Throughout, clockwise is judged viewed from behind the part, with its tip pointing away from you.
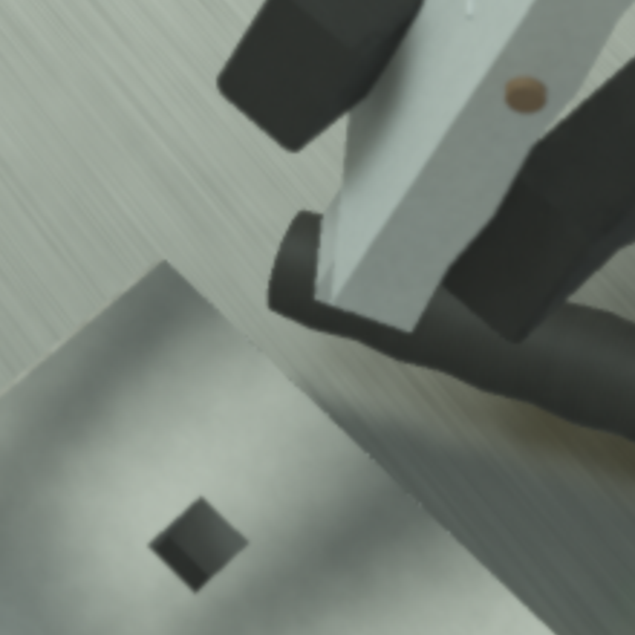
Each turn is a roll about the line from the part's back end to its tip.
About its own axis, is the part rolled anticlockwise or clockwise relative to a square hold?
Anticlockwise
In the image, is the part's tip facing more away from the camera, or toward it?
Away
